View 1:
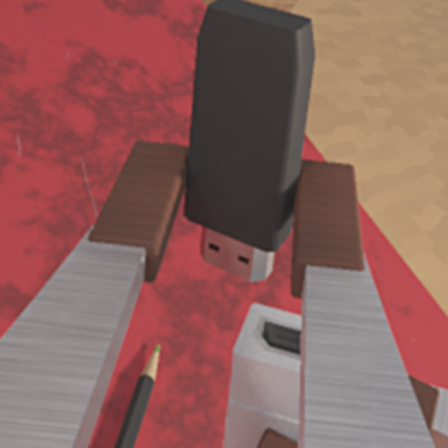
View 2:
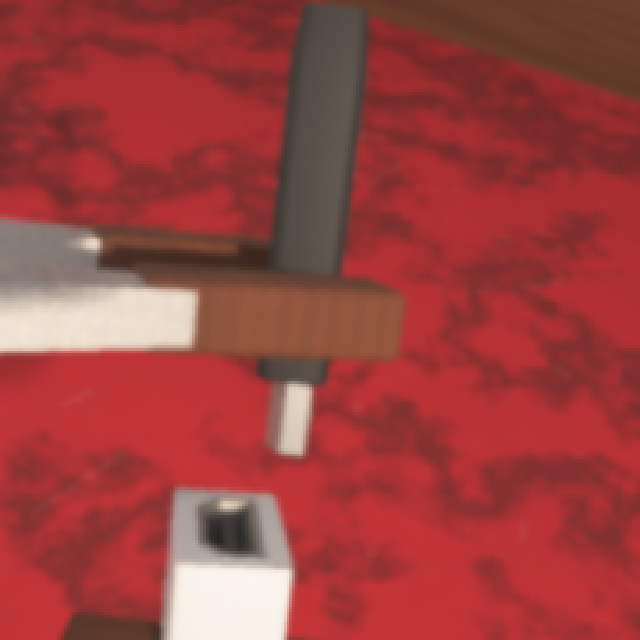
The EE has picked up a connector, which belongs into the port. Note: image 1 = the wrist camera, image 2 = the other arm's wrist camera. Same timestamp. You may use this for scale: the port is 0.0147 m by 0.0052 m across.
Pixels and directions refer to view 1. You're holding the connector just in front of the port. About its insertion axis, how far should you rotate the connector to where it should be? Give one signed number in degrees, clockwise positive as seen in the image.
-10.4°

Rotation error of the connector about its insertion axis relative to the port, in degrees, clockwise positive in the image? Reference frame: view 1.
+10.4

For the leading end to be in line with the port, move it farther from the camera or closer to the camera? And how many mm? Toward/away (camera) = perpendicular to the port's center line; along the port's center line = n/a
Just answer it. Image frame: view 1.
10 mm closer

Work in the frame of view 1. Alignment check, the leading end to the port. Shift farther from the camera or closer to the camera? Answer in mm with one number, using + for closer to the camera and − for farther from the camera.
+10

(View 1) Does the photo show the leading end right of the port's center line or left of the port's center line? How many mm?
14 mm left

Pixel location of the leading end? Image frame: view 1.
(232, 265)

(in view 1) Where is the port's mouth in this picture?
(300, 343)

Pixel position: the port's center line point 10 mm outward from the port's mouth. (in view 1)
(307, 296)

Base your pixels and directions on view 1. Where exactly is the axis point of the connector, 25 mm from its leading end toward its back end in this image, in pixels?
(245, 147)

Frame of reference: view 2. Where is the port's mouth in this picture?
(229, 526)

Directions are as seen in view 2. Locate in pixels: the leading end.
(287, 437)

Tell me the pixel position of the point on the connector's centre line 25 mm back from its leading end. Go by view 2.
(311, 234)

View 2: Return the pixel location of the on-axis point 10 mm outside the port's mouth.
(239, 437)

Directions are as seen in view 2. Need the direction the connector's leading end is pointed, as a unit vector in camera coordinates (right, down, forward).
[-0.12, 0.97, 0.19]

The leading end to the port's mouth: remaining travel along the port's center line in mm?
6 mm

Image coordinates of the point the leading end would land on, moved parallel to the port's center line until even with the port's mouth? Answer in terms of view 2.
(282, 481)

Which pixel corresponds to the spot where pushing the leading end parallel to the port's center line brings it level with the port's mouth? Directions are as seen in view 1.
(230, 290)
